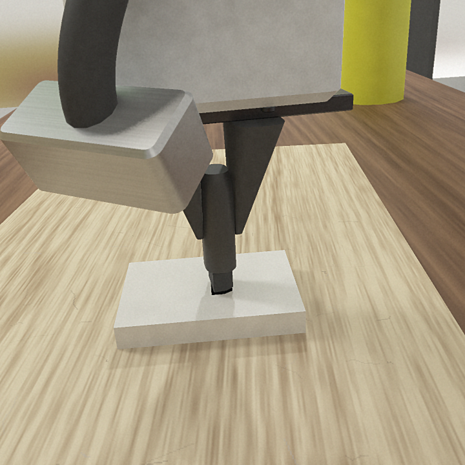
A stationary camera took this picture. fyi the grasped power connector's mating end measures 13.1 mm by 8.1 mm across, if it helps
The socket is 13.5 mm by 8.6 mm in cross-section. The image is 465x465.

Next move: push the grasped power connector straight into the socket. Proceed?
Not yet. Roll the grasped power connector 8° clockwise, as seen from its rear end. Then guide it straight in.

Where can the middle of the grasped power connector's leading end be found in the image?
(221,283)

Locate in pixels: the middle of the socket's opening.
(221,285)

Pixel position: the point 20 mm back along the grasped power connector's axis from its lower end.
(218,239)

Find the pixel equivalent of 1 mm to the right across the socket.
2.4

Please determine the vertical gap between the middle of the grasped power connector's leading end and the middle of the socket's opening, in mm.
1.3

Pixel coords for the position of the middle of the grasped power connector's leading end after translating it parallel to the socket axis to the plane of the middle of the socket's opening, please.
(221,285)

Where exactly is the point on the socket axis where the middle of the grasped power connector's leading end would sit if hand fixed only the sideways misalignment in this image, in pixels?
(221,282)
